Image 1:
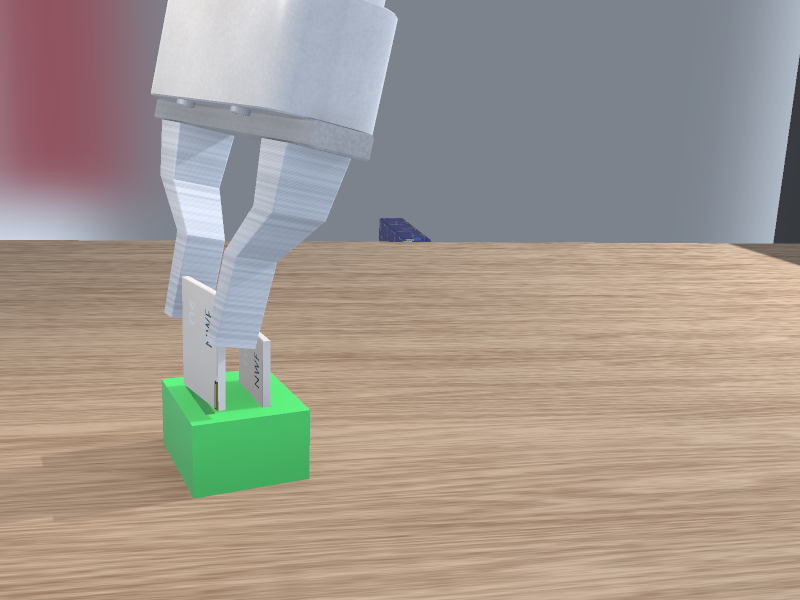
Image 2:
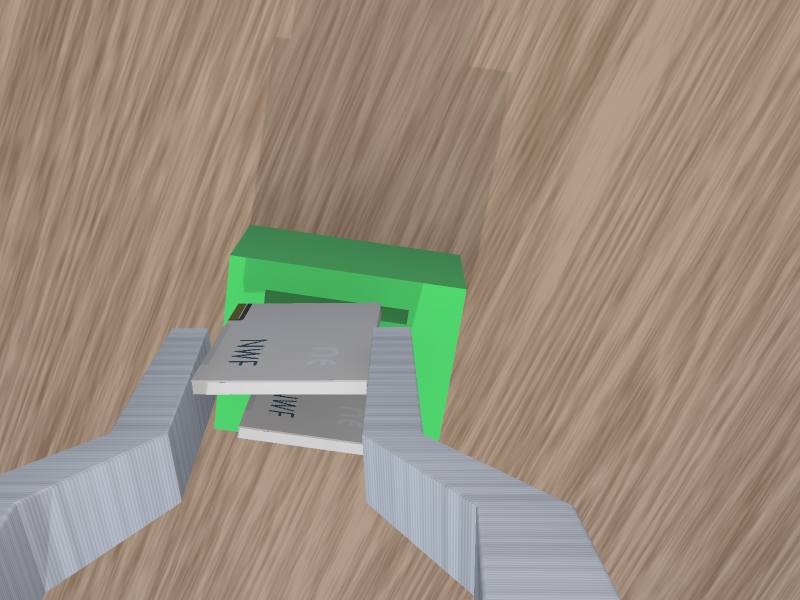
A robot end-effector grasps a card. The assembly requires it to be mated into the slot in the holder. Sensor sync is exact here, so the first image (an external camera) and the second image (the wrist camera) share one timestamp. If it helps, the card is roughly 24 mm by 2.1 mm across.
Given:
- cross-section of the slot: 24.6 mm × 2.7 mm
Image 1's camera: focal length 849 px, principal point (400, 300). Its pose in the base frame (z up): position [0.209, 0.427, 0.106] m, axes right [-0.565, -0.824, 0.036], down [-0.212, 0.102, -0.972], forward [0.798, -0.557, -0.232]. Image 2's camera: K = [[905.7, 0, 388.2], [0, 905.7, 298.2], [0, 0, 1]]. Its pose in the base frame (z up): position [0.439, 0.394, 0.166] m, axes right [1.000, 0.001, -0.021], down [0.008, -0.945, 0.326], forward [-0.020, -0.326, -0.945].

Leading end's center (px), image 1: (203, 397)
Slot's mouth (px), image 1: (199, 399)
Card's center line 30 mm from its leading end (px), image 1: (202, 292)
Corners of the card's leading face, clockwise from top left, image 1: (183, 384), (190, 383), (225, 410), (218, 412)
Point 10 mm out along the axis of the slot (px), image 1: (199, 365)
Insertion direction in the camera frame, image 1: [-0.04, 0.97, 0.23]
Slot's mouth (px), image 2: (336, 307)
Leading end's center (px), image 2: (309, 308)
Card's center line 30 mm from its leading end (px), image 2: (281, 382)
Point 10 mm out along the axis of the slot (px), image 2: (331, 328)
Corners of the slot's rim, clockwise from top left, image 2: (265, 289), (408, 310), (406, 324), (263, 304)
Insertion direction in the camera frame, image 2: [0.02, -0.33, 0.95]
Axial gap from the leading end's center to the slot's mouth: 2.2 mm
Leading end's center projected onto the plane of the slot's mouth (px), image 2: (311, 304)
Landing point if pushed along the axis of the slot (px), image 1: (203, 404)
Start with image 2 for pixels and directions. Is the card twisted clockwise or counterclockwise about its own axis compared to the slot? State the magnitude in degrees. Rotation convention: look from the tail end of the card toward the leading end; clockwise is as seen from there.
Counterclockwise, 10°
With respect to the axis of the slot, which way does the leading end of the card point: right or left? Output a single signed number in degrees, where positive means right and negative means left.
1
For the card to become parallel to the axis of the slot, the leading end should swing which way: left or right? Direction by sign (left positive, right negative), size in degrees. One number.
1
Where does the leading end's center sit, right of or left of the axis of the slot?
Left
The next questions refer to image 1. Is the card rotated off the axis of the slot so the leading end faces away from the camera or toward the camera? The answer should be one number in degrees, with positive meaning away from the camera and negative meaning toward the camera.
1
